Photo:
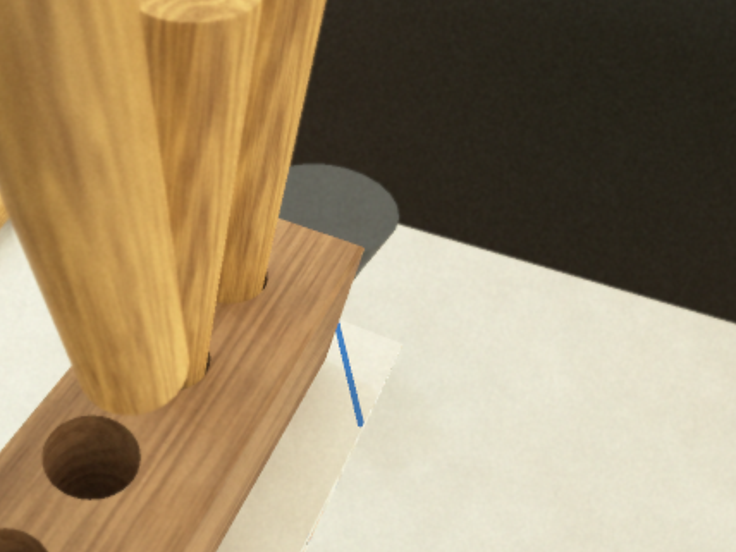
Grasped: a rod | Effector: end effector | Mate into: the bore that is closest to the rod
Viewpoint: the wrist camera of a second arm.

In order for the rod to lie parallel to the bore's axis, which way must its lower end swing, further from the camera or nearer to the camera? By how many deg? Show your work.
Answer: Lower end at [132, 364]
30 mm back along its center line: [87, 205]
If it were straight, that would be at [137, 164]
The difference has a component of 32.1 px nearer to the camera
At about 6.59 px/mm, that's 32.1 / 6.59 = 4.9 mm
Its upper end leans asin(4.9 / 30) = 9° that way, so its lower end points further from the camera
Answer: 9° nearer
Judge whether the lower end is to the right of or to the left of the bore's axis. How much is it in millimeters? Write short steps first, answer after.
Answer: Lower end at [132, 364], bore at [91, 455]
Gap along the axis ≈ 24.3 mm
Pushed straight in, it lands at [129, 465]
Its miss has a component of 38.1 px to the right
Scale that way ≈ 6.51 px/mm
Offset = 38.1 / 6.51 = 5.9 mm
Answer: 5.9 mm right
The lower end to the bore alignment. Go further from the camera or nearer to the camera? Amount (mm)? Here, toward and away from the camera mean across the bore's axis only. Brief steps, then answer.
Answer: Lower end at [132, 364], bore at [91, 455]
Gap along the axis ≈ 24.3 mm
Pushed straight in, it lands at [129, 465]
Its miss has a component of 9.8 px nearer to the camera
Scale that way ≈ 5.57 px/mm
Offset = 9.8 / 5.57 = 1.8 mm
Answer: 1.8 mm further
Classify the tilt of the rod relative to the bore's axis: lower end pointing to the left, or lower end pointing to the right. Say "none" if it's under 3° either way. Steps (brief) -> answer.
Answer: Lower end at [132, 364]
30 mm back along its center line: [87, 205]
If it were straight, that would be at [137, 164]
The difference has a component of 50.7 px to the left
At about 10.73 px/mm, that's 50.7 / 10.73 = 4.7 mm
Its upper end leans asin(4.7 / 30) = 9° that way, so its lower end points to the right
Answer: Right
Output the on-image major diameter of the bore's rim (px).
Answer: 99
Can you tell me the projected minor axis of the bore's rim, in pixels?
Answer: 84
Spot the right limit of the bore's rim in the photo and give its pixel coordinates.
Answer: [140, 455]
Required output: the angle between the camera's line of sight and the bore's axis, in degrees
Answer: 32
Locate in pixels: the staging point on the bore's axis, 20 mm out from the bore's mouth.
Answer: [87, 375]
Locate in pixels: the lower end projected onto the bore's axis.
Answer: [86, 354]
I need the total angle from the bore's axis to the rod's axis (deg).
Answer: 13
